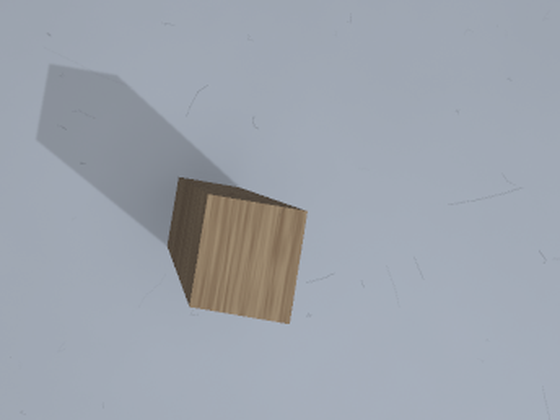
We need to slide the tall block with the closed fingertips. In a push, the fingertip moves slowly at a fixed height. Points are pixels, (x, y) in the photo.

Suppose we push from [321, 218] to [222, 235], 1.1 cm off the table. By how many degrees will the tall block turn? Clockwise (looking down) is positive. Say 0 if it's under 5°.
13
